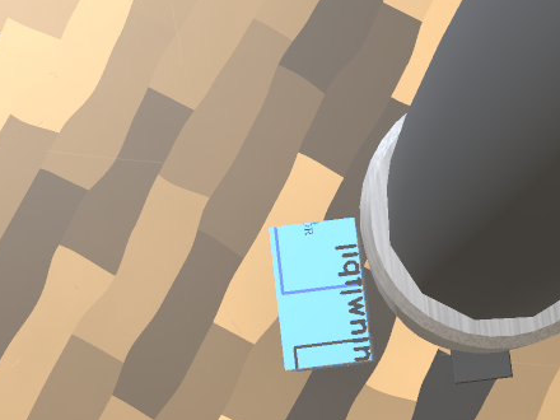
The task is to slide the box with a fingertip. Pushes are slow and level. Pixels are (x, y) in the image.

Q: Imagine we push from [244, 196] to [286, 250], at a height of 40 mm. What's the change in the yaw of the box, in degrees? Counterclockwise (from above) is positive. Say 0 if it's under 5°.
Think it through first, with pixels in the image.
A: In the image, it goes mostly down.
The center of mass is at [325, 298].
The push's line passes through the center of mass.
Pushing down, through the center of mass, slides it with almost no turn.
Answer: 0
